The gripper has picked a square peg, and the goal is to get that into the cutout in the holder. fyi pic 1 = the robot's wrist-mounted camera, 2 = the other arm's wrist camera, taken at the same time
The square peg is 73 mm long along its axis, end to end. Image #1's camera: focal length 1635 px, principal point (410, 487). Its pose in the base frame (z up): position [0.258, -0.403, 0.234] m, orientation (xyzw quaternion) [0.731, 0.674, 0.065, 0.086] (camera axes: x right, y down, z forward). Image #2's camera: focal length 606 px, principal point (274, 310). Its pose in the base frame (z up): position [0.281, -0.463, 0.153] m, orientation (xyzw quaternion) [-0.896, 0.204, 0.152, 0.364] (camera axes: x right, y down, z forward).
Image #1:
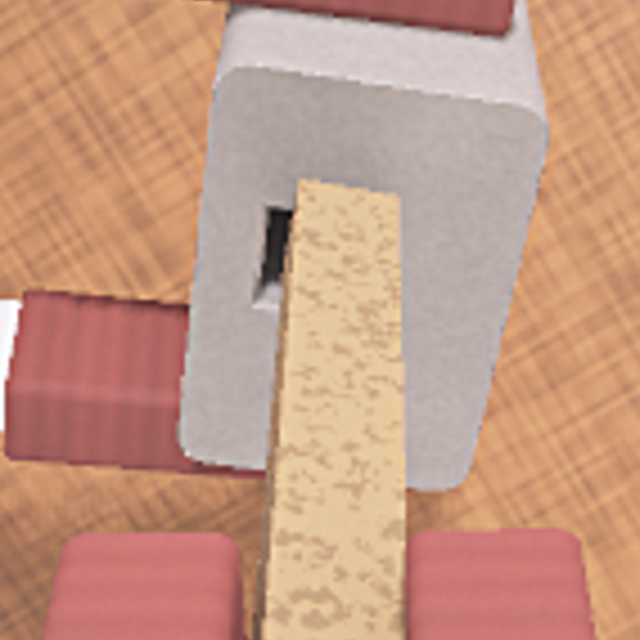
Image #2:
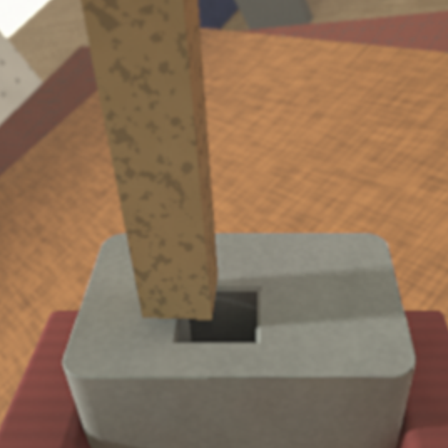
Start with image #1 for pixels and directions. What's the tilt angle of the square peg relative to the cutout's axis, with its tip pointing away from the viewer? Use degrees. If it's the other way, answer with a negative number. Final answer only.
0
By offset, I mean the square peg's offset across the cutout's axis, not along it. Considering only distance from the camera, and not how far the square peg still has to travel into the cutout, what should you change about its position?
Move it farther from the camera
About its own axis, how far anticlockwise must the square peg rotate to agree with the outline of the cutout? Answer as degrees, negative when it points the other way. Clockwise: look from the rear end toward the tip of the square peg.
2
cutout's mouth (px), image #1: (317, 265)
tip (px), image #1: (340, 230)
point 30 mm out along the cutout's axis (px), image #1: (304, 513)
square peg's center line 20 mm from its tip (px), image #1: (335, 382)
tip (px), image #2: (181, 296)
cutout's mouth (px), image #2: (219, 313)
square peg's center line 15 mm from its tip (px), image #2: (166, 174)
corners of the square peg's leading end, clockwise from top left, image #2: (154, 275), (218, 276), (211, 320), (142, 319)
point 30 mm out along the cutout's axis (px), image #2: (196, 22)
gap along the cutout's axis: 1 mm
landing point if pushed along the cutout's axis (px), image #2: (183, 306)
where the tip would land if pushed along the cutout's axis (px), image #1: (340, 221)
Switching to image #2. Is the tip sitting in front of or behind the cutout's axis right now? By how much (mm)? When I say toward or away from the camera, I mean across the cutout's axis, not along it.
behind, 2 mm
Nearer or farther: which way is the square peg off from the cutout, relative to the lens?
Farther
